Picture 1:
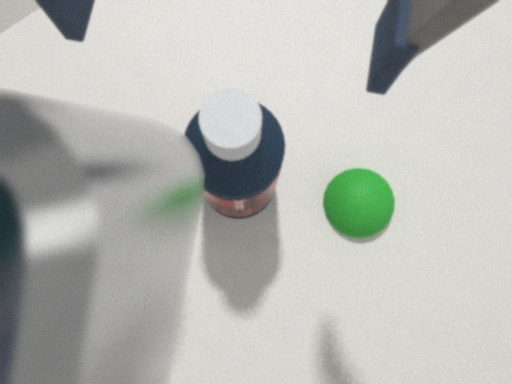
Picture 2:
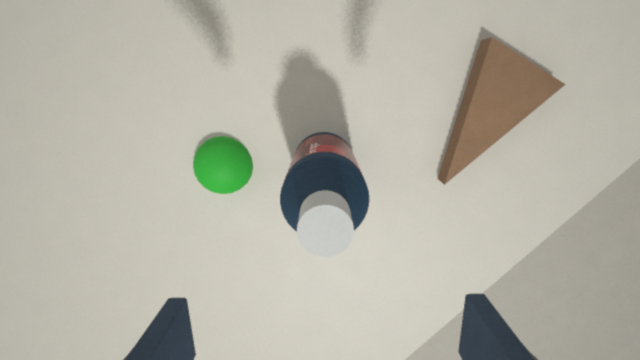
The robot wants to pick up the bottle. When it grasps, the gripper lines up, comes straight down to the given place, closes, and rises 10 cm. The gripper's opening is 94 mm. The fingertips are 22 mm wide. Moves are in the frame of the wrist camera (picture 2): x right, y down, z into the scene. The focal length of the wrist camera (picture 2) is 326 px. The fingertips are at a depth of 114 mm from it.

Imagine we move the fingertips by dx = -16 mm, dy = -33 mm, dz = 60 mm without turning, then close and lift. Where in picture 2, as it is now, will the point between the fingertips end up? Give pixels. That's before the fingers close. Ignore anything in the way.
(293, 212)

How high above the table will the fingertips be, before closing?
129 mm

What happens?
It's held firmly, and lifts cleanly.

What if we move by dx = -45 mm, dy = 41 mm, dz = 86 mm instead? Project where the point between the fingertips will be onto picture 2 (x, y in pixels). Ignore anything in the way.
(250, 328)

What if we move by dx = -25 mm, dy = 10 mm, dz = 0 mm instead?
(255, 353)

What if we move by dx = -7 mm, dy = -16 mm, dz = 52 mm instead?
(311, 248)
